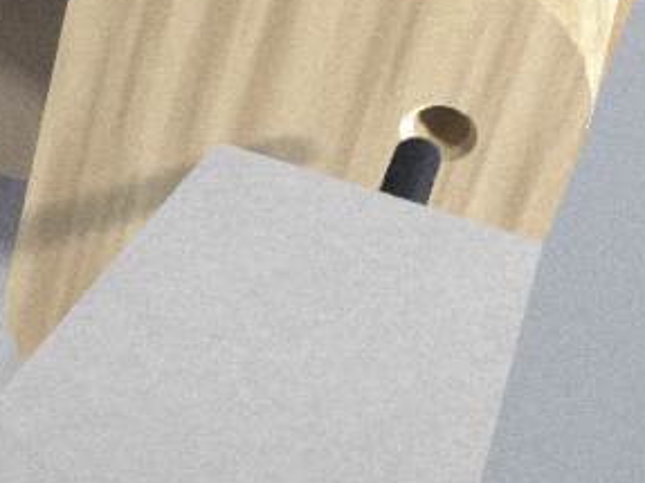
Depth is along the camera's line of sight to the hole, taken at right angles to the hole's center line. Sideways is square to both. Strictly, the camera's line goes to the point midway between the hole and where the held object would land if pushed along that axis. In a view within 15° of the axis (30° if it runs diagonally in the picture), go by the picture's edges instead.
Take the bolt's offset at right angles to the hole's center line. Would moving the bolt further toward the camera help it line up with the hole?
No
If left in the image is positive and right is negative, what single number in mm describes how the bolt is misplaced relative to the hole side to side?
+0.8 mm
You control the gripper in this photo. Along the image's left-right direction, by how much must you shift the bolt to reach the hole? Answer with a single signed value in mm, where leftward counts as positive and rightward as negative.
-0.8 mm
